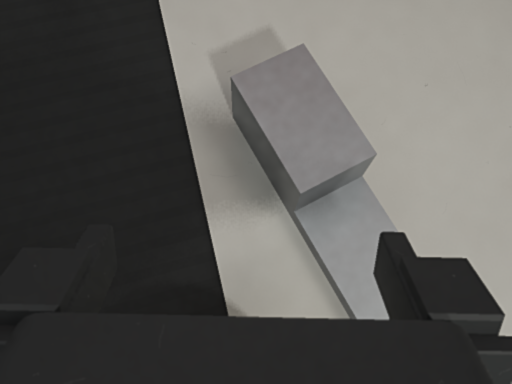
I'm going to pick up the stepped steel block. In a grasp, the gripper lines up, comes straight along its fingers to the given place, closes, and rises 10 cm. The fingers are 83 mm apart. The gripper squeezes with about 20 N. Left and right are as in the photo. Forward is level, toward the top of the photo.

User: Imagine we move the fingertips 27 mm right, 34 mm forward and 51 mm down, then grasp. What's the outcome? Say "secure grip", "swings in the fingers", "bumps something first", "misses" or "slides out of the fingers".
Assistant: slides out of the fingers

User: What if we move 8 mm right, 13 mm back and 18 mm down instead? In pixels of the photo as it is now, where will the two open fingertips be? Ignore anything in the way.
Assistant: (149, 291) and (387, 297)
